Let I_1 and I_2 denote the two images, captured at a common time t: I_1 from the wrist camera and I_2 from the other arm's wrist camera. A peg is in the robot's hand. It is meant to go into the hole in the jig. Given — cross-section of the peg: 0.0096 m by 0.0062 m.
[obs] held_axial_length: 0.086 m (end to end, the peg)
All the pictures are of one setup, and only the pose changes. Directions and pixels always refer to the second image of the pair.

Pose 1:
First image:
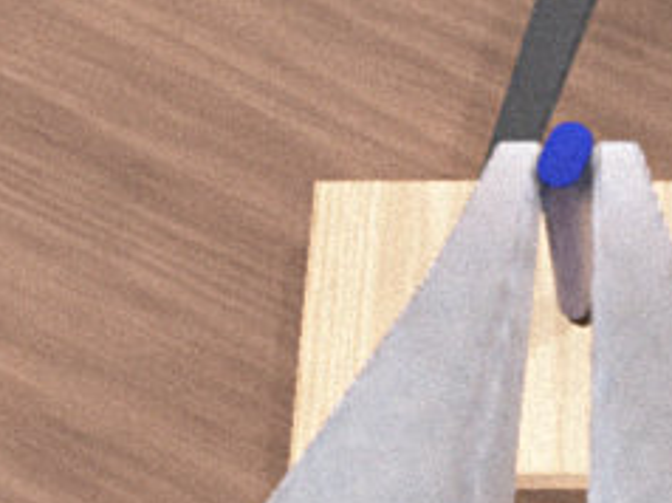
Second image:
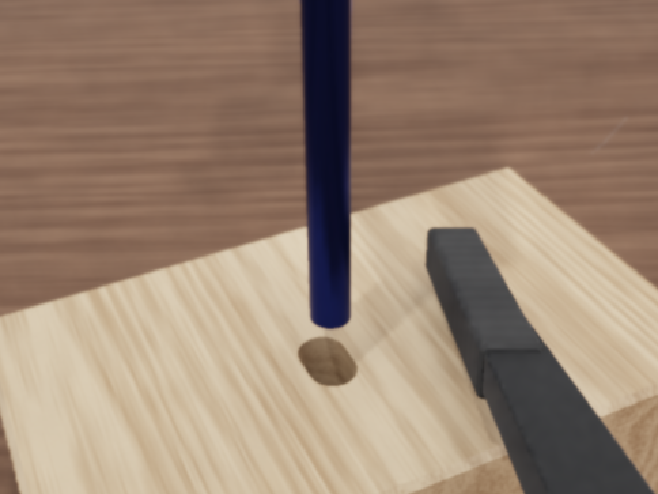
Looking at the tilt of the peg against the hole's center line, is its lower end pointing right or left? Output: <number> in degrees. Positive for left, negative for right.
0
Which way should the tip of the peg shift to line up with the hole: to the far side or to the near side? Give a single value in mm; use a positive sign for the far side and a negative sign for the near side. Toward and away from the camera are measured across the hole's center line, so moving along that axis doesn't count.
-1
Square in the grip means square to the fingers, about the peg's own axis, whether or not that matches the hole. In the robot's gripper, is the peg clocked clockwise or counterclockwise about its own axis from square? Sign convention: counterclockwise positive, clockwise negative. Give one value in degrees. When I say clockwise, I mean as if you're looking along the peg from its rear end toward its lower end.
-25
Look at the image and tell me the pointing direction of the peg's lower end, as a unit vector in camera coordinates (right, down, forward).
[0.05, 0.87, 0.50]

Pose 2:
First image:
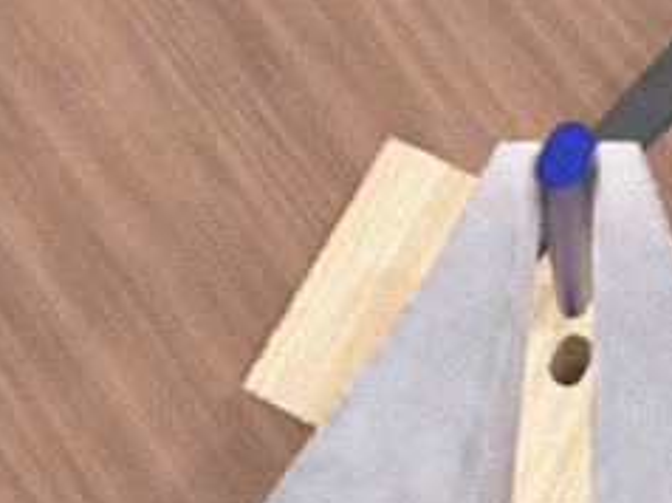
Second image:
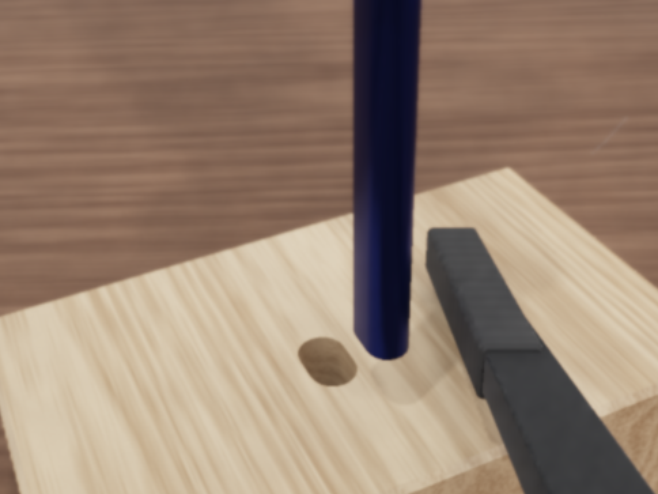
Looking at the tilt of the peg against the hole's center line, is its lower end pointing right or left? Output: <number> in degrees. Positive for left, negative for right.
0
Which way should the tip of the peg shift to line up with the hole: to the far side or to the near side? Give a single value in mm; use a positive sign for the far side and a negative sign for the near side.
7
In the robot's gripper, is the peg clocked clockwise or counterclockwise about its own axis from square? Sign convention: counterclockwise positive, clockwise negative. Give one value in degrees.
-28
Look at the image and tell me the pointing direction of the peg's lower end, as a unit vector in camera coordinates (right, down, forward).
[0.05, 0.87, 0.50]

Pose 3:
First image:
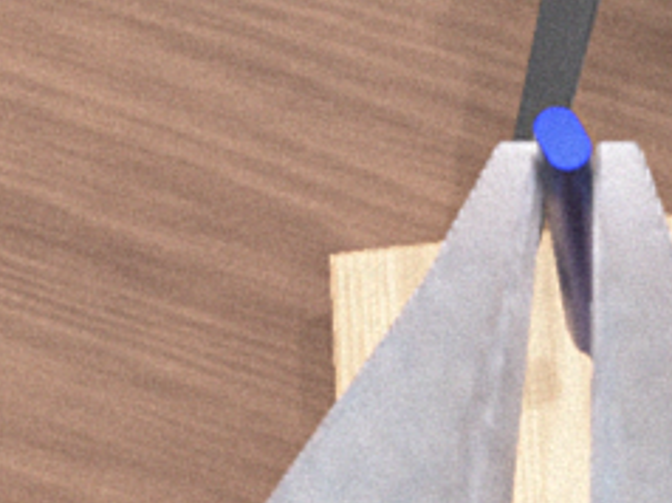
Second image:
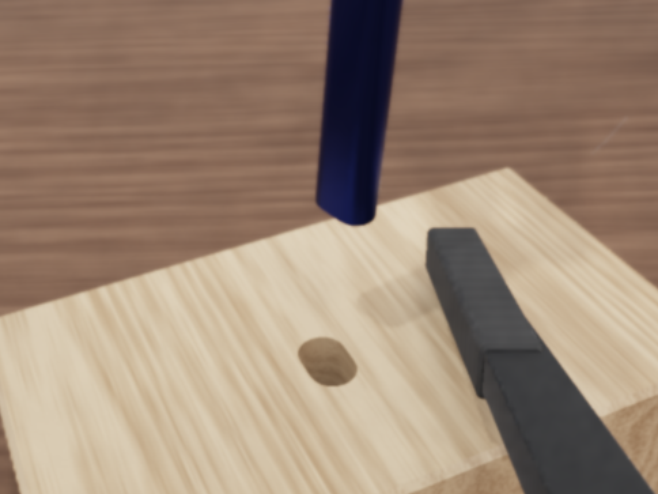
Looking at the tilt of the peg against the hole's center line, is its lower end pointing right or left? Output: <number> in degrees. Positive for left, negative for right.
5
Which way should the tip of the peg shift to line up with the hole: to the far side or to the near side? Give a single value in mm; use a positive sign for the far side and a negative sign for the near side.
-4
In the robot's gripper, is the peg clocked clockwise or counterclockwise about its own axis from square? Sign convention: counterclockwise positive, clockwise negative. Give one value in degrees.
27
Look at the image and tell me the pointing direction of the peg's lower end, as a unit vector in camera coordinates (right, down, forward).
[-0.02, 0.82, 0.57]

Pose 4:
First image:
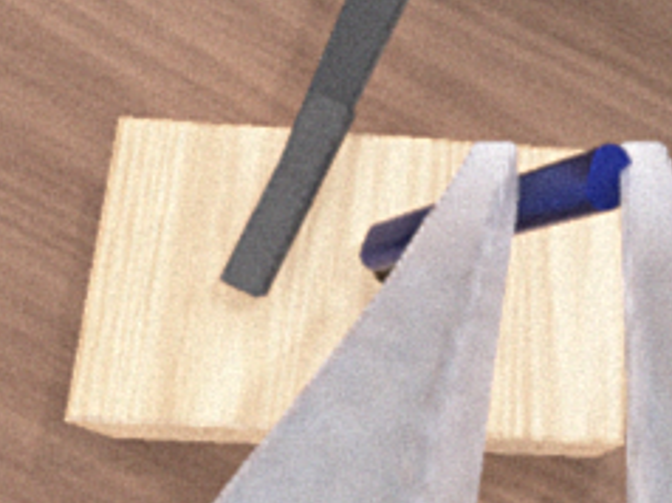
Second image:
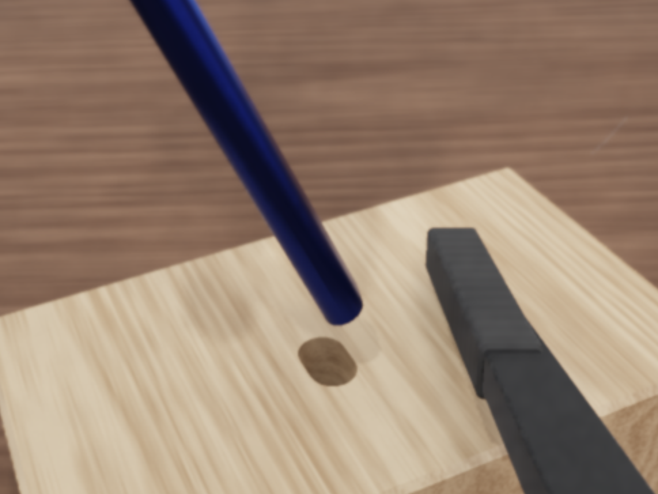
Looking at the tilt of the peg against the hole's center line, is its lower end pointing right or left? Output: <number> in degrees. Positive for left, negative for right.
-22
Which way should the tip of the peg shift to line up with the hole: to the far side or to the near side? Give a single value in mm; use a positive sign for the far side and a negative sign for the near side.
-1
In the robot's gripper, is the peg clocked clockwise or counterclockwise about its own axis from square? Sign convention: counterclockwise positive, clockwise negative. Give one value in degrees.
-19
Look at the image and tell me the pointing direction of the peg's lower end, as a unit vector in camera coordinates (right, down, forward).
[0.43, 0.74, 0.52]
